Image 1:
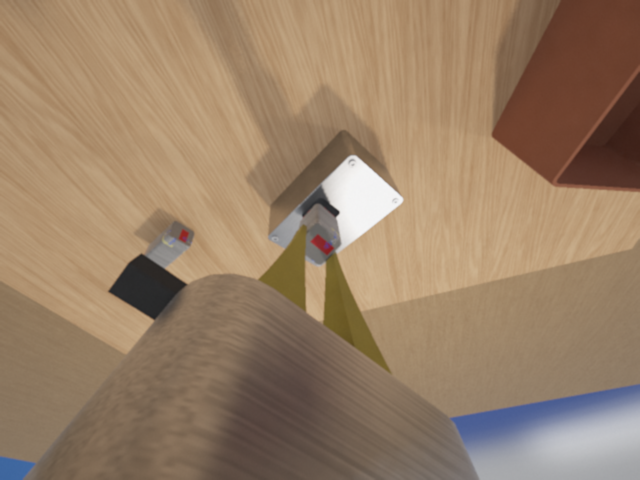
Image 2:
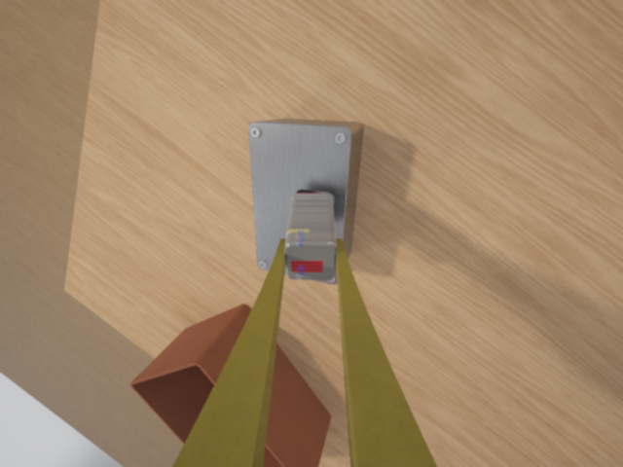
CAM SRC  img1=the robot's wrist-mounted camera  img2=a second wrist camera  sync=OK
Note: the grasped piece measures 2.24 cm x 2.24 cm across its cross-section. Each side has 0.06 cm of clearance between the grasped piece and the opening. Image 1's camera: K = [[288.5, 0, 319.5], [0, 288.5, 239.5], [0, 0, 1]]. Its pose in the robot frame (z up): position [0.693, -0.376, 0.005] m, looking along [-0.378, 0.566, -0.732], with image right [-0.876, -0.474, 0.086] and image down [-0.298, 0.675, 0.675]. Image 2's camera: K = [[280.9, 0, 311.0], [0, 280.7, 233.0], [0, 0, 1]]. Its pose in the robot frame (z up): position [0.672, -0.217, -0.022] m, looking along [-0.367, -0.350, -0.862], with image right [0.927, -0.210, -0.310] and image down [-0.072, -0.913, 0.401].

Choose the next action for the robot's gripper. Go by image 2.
Swing the grasped piece's back end 17° to the left and 12° toward the top of the picture, pivoting on its tip. Shift the grasped piece 0.9 mm to the left and 2.8 mm toward the bottom of the picture. Then push it straight in.
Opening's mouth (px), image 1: (321, 214)
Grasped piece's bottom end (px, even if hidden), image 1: (318, 221)
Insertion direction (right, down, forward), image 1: [-0.09, -0.68, 0.73]
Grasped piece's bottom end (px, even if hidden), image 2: (312, 209)
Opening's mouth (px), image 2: (314, 209)
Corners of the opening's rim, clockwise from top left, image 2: (296, 188), (334, 193), (332, 230), (295, 225)
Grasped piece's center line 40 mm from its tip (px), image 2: (310, 256)
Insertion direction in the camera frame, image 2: [0.31, -0.40, 0.86]
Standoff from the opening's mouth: 7.4 mm
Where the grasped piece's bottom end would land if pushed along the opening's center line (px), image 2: (315, 205)
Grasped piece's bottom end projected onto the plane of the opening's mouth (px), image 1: (318, 215)
